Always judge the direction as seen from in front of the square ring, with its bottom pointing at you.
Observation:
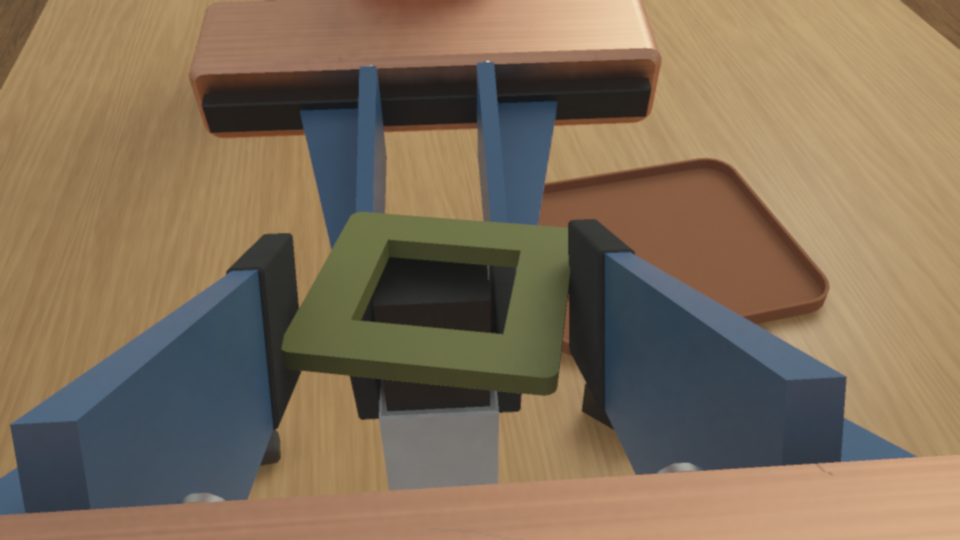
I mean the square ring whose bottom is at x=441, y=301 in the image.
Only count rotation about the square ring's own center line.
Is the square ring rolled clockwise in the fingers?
no
